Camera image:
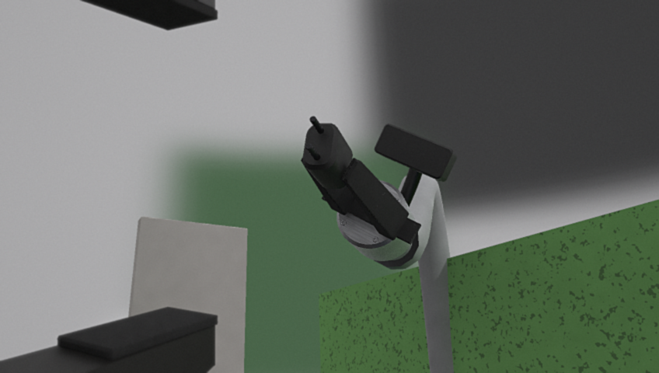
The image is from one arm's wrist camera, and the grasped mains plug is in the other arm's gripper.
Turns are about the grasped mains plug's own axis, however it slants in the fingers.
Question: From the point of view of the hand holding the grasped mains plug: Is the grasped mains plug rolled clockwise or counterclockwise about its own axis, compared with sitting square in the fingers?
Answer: clockwise
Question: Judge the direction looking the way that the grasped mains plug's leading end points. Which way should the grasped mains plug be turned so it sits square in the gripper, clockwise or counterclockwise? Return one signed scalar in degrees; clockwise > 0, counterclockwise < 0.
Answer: -25
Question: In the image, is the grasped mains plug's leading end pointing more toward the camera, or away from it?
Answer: toward
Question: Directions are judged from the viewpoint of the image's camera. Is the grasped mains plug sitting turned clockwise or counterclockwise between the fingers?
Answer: counterclockwise
